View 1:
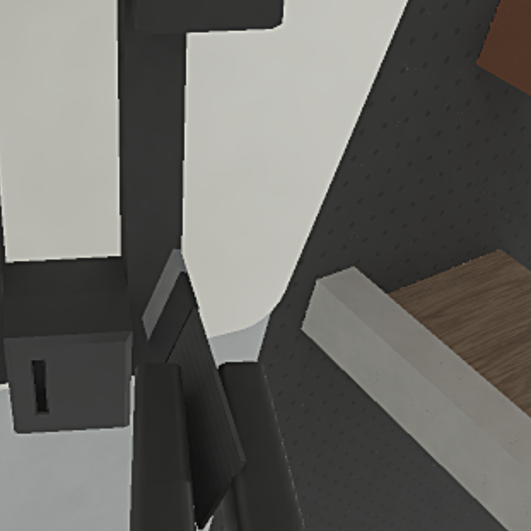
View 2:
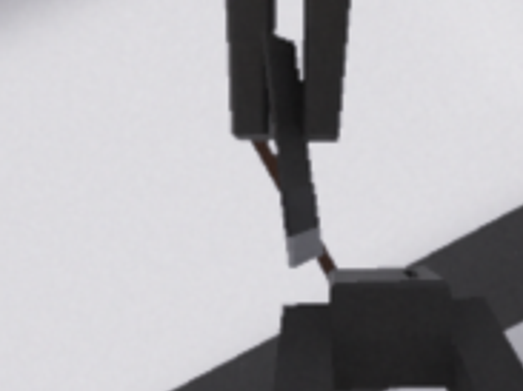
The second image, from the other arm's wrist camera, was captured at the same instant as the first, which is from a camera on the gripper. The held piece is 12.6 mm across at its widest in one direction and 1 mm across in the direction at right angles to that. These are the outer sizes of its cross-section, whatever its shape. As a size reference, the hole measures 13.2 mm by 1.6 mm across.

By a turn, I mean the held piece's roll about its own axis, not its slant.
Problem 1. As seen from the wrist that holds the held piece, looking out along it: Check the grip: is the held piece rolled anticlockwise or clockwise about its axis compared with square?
Clockwise
